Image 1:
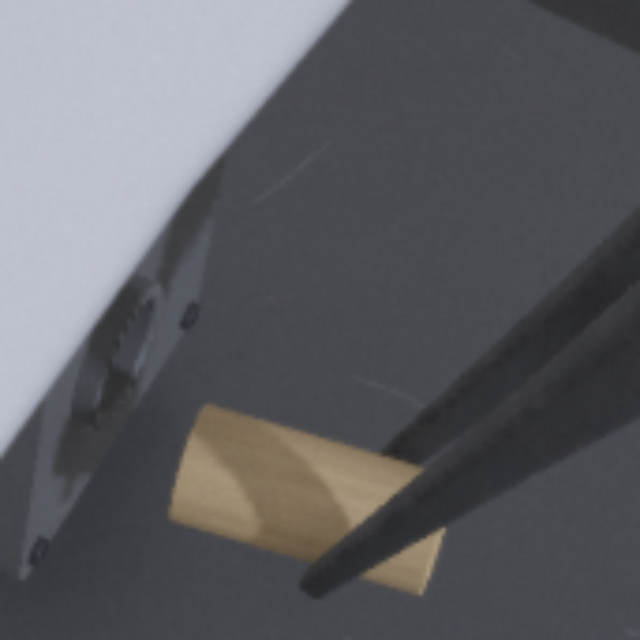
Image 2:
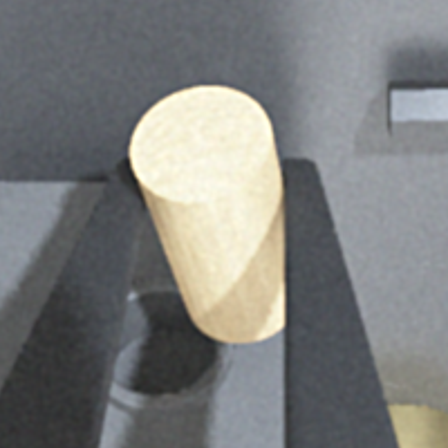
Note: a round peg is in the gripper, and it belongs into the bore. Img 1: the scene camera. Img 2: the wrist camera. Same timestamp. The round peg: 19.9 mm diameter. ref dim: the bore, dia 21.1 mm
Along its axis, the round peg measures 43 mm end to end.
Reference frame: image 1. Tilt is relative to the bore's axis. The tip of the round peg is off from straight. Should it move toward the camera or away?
away
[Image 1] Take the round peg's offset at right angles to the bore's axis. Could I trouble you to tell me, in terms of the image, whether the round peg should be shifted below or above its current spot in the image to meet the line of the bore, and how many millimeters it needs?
Above, 11.8 mm
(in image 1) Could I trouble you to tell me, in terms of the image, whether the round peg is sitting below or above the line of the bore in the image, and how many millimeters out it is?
Below, 11.8 mm
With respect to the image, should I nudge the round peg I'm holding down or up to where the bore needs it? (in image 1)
up
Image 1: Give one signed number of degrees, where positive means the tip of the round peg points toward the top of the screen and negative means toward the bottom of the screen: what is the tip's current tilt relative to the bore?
-7
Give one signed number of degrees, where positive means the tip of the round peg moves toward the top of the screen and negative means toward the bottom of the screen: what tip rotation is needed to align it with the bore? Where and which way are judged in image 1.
7
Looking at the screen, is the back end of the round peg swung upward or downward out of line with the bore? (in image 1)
upward
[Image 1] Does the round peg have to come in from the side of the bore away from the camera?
No
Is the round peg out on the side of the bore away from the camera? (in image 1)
No
